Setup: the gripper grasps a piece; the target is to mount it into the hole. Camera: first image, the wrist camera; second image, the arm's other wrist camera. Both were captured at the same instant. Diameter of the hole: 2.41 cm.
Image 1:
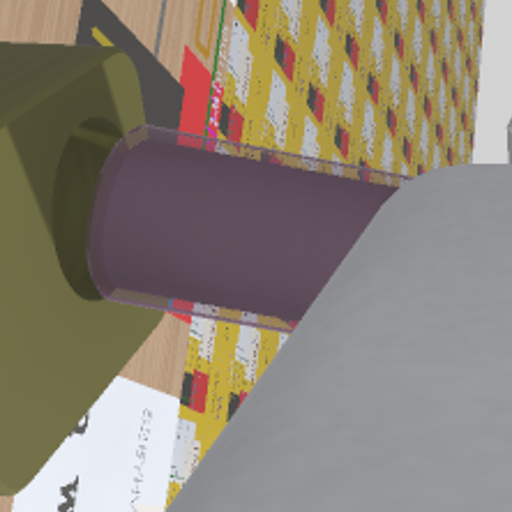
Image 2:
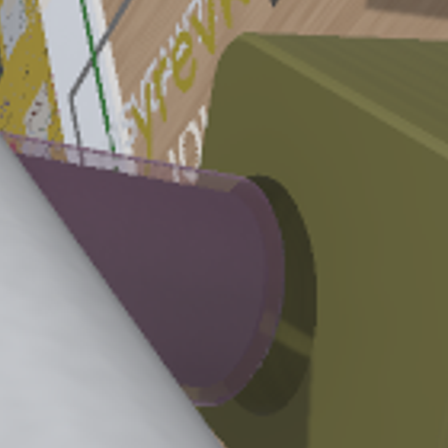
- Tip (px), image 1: (123, 211)
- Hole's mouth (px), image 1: (98, 209)
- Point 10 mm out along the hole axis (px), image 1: (175, 212)
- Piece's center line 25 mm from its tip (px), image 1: (314, 247)
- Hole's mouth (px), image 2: (256, 294)
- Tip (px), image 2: (225, 291)
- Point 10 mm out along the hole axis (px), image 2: (158, 290)
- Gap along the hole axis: 3 mm
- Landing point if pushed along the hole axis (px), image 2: (257, 293)
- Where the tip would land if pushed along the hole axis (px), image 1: (98, 210)

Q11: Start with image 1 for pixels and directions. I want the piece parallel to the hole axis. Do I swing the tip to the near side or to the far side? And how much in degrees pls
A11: Far side, 3 degrees

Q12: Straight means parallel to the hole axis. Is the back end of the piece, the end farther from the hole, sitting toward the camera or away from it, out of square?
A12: Away from it
